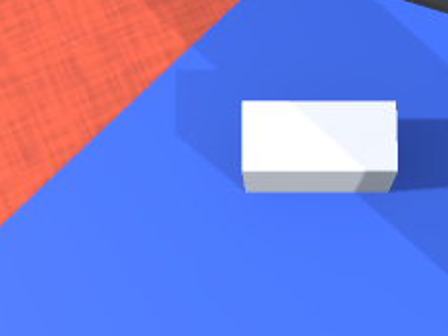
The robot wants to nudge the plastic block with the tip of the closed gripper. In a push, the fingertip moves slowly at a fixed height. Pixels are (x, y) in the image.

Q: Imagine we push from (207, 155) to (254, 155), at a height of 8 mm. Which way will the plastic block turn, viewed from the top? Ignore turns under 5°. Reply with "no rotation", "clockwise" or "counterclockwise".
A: no rotation
